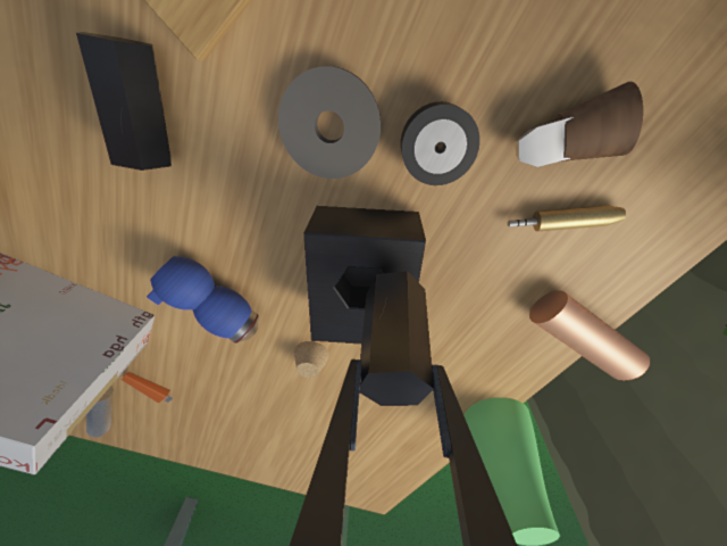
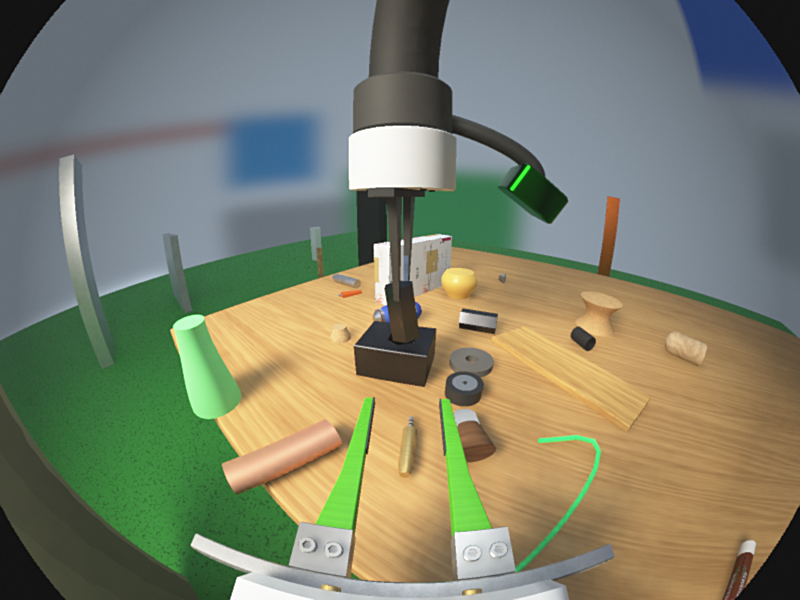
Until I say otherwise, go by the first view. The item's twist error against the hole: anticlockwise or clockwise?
The twist error is anticlockwise.

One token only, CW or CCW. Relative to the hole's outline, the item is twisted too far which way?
CCW

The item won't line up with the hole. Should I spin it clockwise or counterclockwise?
Spin it 14° clockwise.

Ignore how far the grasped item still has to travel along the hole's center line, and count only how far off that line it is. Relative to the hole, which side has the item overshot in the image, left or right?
Right

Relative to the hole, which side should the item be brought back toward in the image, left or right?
Left

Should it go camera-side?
No.

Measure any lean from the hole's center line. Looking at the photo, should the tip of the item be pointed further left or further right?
It should be pointed further left.

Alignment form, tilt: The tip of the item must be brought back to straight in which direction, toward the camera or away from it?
The tip must be brought back 9° away from the camera.

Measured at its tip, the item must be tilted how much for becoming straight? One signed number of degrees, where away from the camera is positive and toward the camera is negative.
+9°
